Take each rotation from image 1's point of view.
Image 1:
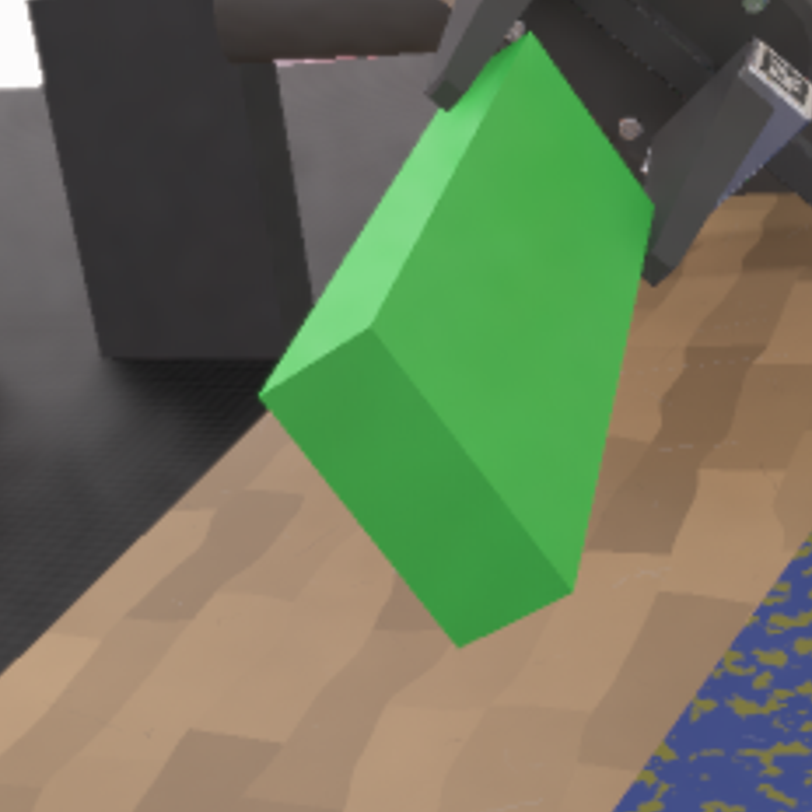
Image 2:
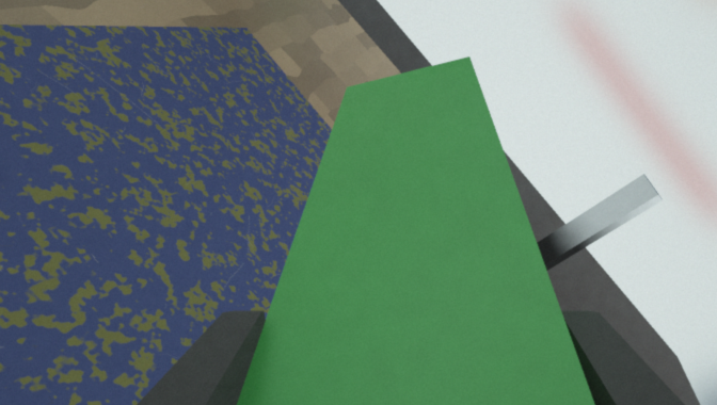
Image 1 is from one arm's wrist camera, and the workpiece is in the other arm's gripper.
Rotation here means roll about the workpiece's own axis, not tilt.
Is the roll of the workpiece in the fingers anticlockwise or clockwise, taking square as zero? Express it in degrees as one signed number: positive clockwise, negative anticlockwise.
14
